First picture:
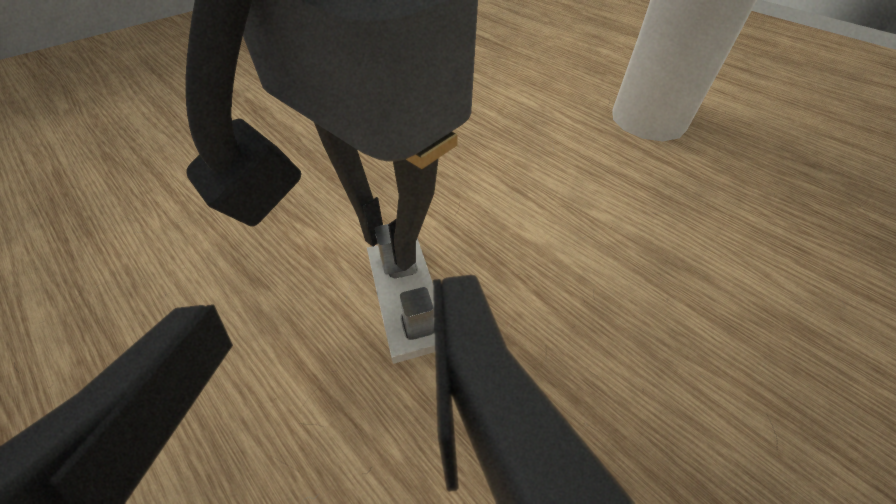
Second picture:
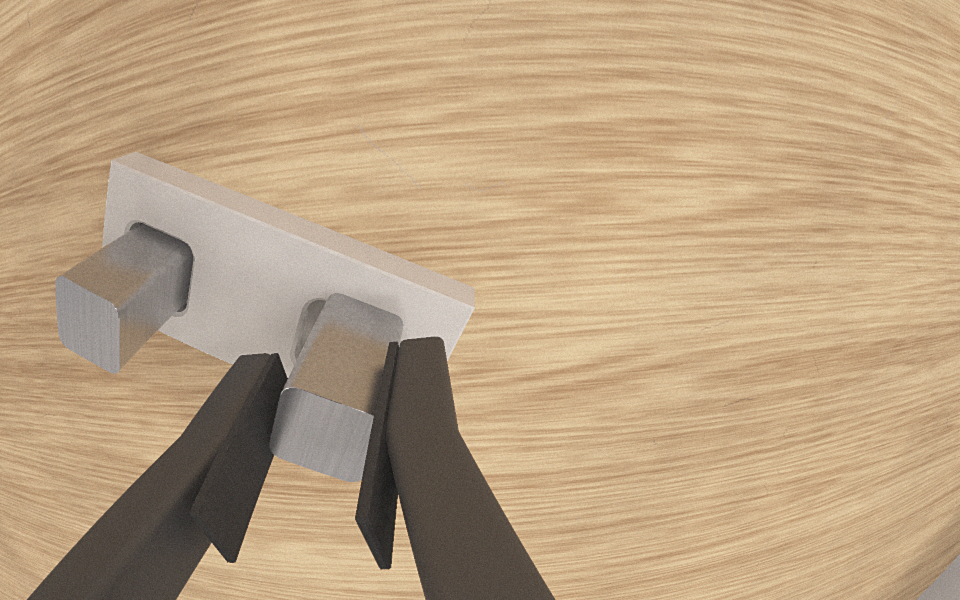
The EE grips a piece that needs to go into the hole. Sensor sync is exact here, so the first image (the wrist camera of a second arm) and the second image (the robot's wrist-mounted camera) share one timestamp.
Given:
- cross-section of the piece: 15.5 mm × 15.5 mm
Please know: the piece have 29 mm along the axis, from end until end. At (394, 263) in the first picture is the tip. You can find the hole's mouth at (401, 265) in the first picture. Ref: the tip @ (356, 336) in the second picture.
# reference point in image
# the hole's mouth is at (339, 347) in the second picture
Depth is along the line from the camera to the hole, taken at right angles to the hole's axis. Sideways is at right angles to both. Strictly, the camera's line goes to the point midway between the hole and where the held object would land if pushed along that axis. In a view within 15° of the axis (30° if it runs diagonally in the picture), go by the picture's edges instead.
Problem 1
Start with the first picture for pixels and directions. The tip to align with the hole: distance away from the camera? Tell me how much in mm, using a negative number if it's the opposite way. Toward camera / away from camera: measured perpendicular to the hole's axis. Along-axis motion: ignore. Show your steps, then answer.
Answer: The first picture: tip at (394, 263), hole at (401, 265)
The second picture: tip at (356, 336), hole at (339, 347)
Let g be the gap along the axis, d the offset away from the first picture's camera, and s the offset to the right in the first picture
s ≈ -4.6 mm
In the first picture it looks 1.7 mm out along the axis: 0.6 g + 0.8 d + 0.01 s = 1.7
In the second picture it looks 2.3 mm across the axis (right is positive): 1.0 d - 0.06 s = 2.3
Solving: g = 0.2 mm, d = 2.0 mm
Final answer: -2.0
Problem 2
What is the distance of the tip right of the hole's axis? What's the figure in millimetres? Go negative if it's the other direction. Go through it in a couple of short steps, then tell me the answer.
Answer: Tip at (394, 263), hole at (401, 265)
Gap along the axis ≈ 0.3 mm
Pushed straight in, it lands at (394, 263)
Its miss has a component of 7.1 px left
Scale that way ≈ 1.55 px/mm
Offset = 7.1 / 1.55 = 4.6 mm
Final answer: -4.6
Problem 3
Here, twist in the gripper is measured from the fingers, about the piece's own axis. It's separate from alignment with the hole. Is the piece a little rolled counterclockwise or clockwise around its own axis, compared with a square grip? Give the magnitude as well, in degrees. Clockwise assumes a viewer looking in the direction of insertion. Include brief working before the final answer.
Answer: Across its tip, its midline runs from (382, 266) to (405, 260)
Square in the fingers, that would run from (385, 270) to (402, 256)
So it's rolled about 31° clockwise
Final answer: clockwise, 31°
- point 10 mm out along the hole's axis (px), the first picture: (400, 255)
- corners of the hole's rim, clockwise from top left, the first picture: (385, 257), (411, 252), (418, 272), (391, 278)
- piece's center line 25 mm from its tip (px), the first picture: (389, 237)
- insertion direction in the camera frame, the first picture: [-0.02, 0.62, 0.78]
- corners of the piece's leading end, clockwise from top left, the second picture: (330, 289), (407, 318), (381, 378), (310, 352)
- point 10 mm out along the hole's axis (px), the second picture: (327, 377)
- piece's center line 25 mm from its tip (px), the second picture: (329, 421)
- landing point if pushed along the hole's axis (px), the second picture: (356, 335)
